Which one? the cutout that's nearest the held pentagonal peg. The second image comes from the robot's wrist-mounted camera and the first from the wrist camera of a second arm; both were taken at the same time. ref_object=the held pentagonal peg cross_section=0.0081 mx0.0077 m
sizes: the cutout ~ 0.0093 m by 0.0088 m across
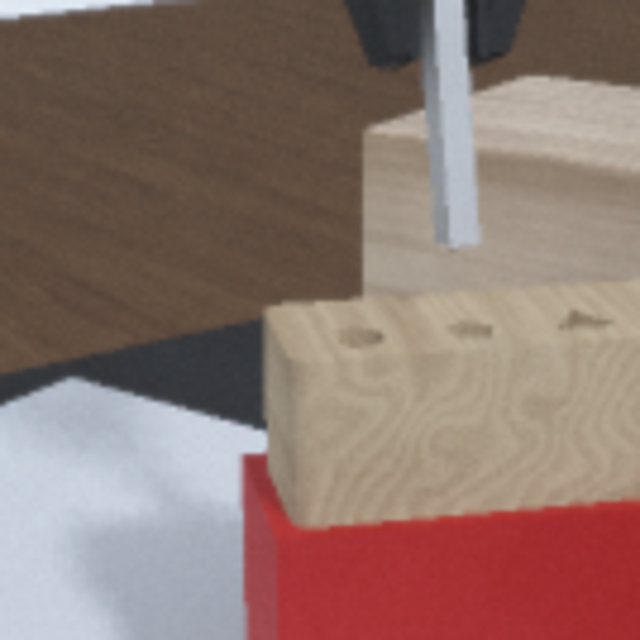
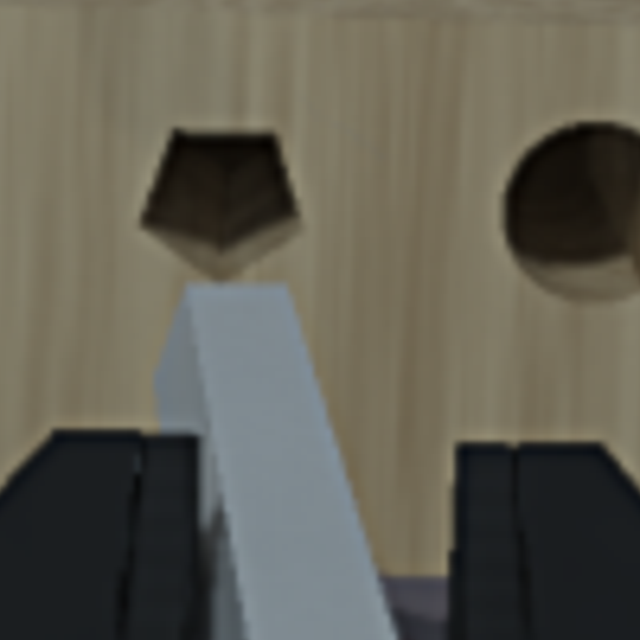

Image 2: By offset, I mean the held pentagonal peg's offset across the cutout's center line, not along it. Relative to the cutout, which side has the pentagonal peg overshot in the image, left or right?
Right
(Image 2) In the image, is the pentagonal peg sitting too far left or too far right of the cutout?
Right
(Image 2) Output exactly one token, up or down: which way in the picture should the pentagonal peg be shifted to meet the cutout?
up
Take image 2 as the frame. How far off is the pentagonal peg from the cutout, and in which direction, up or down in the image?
4 mm down
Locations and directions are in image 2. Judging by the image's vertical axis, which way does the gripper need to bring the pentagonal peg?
Up
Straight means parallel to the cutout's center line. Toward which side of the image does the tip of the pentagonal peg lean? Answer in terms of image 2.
Left
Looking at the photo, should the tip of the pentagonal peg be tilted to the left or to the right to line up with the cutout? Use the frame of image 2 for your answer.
To the right.
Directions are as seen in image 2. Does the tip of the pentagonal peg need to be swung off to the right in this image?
Yes.
